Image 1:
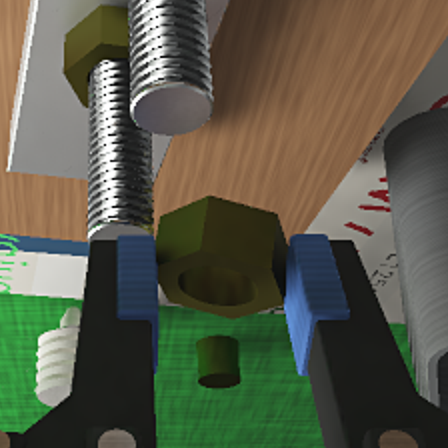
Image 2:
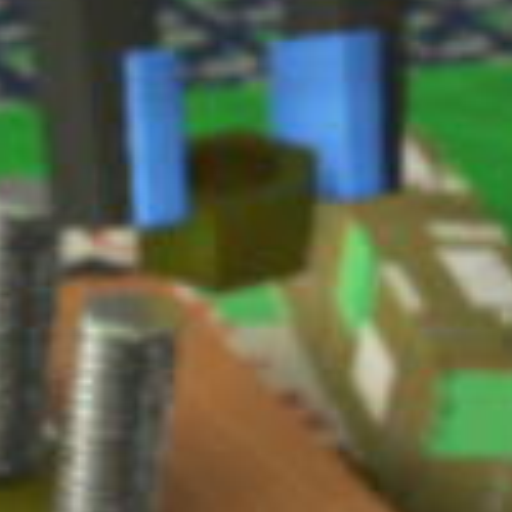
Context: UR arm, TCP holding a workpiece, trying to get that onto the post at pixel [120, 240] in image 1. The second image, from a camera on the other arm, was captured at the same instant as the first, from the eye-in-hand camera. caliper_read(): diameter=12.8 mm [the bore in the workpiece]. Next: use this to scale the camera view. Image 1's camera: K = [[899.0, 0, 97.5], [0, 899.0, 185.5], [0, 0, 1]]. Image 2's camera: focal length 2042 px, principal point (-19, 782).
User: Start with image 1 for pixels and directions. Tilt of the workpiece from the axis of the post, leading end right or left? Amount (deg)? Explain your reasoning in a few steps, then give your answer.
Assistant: Leading end at (225, 232)
10 mm back along its center line: (217, 285)
If it were straight, that would be at (229, 286)
The difference has a component of 12.1 px left
At about 6.37 px/mm, that's 12.1 / 6.37 = 1.9 mm
Its rear end leans asin(1.9 / 10) = 11° that way, so its leading end points right
So: 11° right
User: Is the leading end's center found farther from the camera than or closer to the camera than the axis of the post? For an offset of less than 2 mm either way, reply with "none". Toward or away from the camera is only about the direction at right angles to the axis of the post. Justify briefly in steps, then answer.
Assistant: Image 1: leading end at (225, 232), post at (120, 240)
Image 2: leading end at (226, 251), post at (130, 310)
Let g be the gap along the axis, d the offset away from image 1's camera, and s the offset to the right in image 1
s ≈ 17.6 mm
In image 1 it looks -1.3 mm out along the axis: 0.87 g + 0.5 d - 0.03 s = -1.3
In image 2 it looks 7.8 mm out along the axis: 0.92 g - 0.29 d + 0.24 s = 7.8
Solving: g = 2.2 mm, d = -5.4 mm
So: closer
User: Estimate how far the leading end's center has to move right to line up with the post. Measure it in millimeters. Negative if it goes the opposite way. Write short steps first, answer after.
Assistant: Leading end at (225, 232), post at (120, 240)
Gap along the axis ≈ 2.2 mm
Pushed straight on, it lands at (224, 221)
Its miss has a component of 104.5 px right
Scale that way ≈ 5.95 px/mm
Offset = 104.5 / 5.95 = 17.6 mm
So: -17.6
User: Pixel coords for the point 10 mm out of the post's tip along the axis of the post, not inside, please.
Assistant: (121, 293)
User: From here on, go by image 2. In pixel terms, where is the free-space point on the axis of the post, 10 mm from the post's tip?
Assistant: (142, 222)
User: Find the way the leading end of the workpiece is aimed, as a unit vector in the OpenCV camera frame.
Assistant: [0.09, 0.75, 0.66]
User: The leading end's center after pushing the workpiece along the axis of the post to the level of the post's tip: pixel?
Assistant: (224, 269)
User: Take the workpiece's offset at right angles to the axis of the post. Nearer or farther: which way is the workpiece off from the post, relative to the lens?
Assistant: Farther
